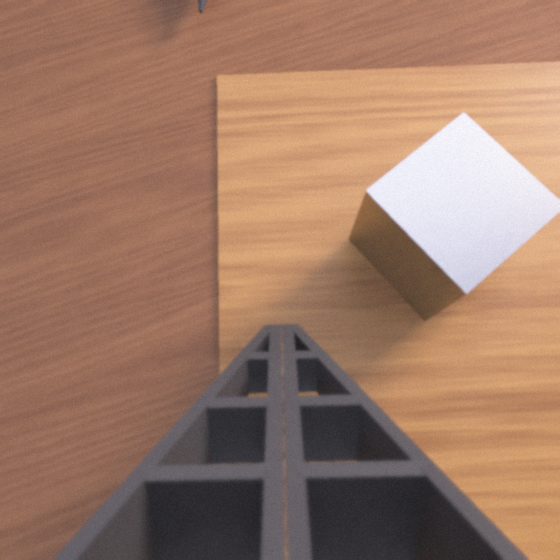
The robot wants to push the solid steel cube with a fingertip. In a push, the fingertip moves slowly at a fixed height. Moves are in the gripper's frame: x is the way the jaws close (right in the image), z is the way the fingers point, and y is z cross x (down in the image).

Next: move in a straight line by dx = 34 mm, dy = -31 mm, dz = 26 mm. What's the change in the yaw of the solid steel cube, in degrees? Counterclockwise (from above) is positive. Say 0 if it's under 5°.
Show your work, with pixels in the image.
The push goes from (281, 332) to (385, 205).
In the image, it goes mostly up.
The center of mass is at (443, 224). Projected to the push's height, it's at (451, 214).
The push's line passes left of the center of mass.
Pushing up, left of the center of mass, turns it clockwise.
Answer: -15
